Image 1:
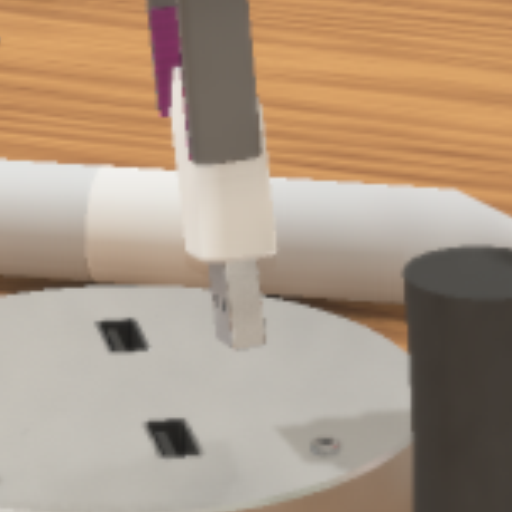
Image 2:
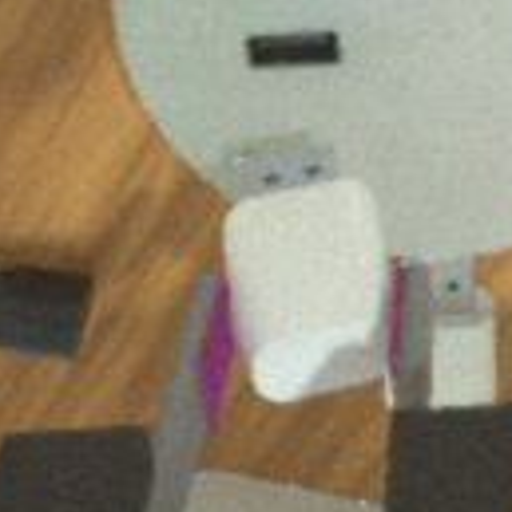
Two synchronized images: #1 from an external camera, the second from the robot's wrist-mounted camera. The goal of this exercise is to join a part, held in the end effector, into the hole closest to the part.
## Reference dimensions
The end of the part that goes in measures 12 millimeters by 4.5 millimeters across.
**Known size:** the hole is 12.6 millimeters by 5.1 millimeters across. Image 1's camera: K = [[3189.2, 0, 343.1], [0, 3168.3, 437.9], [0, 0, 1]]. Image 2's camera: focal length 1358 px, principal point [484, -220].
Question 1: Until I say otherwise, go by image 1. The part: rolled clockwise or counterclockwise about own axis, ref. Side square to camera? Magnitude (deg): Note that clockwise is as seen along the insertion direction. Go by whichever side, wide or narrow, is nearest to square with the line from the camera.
Counterclockwise, 11°
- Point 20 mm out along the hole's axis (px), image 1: [170, 298]
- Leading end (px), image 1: [241, 343]

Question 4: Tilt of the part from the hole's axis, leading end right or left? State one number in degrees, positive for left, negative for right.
-6

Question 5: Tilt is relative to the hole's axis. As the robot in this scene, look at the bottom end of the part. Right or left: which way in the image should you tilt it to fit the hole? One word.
left
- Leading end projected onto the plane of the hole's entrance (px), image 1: [241, 432]
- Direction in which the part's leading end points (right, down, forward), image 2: [-0.24, -0.32, 0.92]
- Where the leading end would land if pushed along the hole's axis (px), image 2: [300, 104]
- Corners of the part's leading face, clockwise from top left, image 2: [241, 159], [332, 140], [336, 168], [246, 187]
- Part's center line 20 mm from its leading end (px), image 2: [307, 260]
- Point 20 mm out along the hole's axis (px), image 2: [274, 141]

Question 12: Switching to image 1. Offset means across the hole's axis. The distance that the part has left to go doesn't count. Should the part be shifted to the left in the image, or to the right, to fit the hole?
It should be shifted to the left.

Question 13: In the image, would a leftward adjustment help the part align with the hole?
Yes
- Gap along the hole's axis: 0.0129 m

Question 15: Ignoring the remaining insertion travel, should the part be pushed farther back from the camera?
No.

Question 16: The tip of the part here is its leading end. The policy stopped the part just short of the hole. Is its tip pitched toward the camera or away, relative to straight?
Its tip is pitched toward the camera.

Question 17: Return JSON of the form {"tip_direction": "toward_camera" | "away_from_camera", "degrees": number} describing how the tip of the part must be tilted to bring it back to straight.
{"tip_direction": "away_from_camera", "degrees": 12}
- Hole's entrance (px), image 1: [172, 438]
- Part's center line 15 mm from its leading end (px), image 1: [228, 231]
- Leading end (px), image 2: [289, 164]
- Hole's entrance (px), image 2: [293, 49]
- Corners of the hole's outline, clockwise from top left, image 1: [145, 422], [182, 419], [200, 454], [162, 458]
